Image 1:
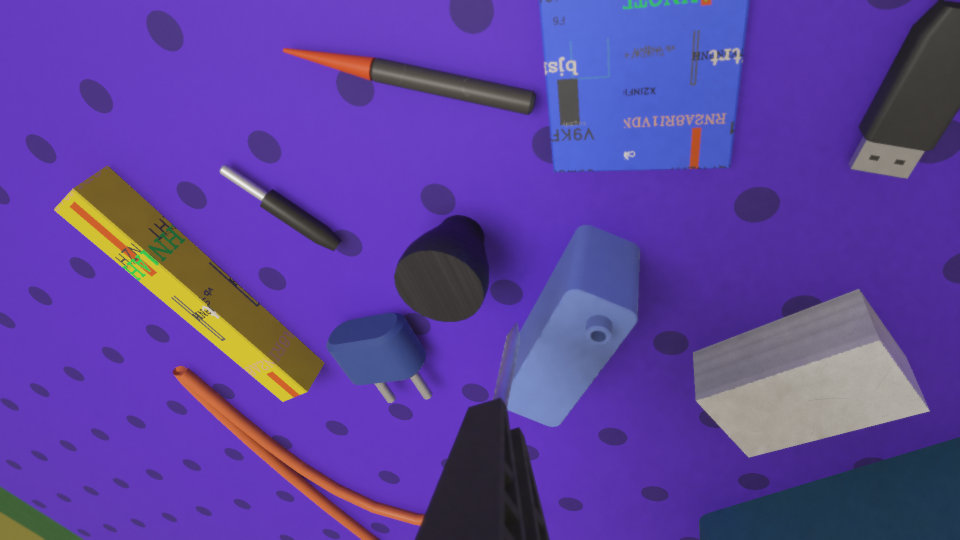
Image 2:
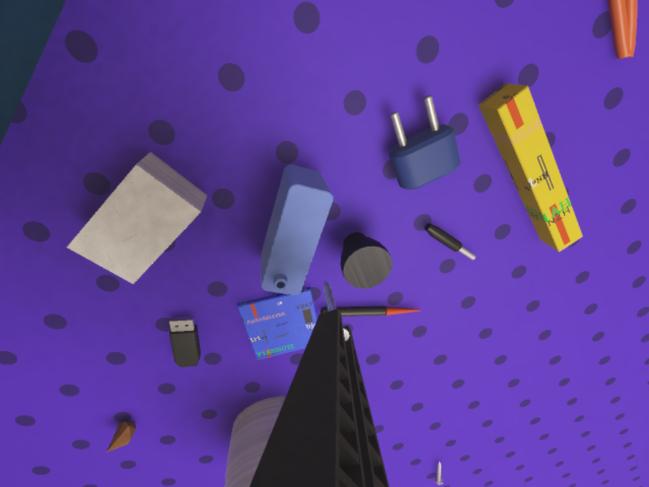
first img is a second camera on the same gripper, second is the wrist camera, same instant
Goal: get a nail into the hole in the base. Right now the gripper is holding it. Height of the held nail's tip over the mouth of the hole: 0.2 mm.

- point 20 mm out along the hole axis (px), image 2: [283, 310]
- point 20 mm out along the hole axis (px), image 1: [592, 389]
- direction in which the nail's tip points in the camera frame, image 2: [-0.14, -0.44, 0.89]

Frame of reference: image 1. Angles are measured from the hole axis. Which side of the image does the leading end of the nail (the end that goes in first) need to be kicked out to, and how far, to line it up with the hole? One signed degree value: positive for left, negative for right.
-2°

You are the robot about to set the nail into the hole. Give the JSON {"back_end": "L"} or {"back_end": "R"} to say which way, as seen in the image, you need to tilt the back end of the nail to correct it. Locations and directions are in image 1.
{"back_end": "L"}
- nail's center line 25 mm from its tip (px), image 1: [502, 390]
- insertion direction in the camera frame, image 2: [-0.17, -0.47, 0.87]

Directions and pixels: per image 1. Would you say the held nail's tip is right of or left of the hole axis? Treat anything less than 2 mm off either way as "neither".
left
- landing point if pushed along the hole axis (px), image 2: [325, 280]
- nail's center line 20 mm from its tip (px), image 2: [330, 303]
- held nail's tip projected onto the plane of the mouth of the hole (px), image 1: [516, 322]
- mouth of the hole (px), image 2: [280, 285]
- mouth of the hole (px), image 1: [598, 336]
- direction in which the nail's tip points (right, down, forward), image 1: [0.19, -0.65, 0.74]
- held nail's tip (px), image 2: [325, 280]

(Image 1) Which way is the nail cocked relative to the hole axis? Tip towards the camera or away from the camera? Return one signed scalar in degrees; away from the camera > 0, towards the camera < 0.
-2
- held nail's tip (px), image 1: [516, 323]

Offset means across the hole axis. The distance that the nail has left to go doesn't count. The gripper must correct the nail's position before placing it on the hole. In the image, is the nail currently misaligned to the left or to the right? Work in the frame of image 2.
To the right

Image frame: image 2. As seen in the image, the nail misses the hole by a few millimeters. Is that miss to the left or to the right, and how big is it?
To the right, 23.7 mm
